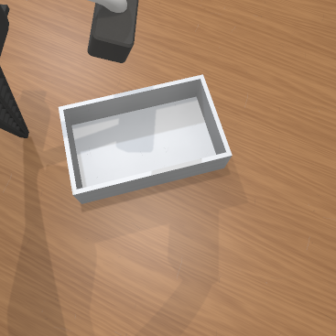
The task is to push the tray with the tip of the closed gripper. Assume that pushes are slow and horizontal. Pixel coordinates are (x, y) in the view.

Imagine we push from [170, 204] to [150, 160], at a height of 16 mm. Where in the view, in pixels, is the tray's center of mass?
[143, 140]

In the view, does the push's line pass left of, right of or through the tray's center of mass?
Through it

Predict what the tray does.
It slides along with almost no turn.
